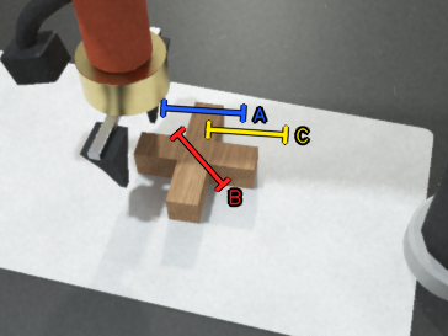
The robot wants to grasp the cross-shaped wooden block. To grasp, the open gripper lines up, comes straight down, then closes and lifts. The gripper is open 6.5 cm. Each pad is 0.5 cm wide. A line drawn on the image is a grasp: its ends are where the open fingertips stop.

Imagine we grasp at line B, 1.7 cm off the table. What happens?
It's held firmly, and lifts cleanly.
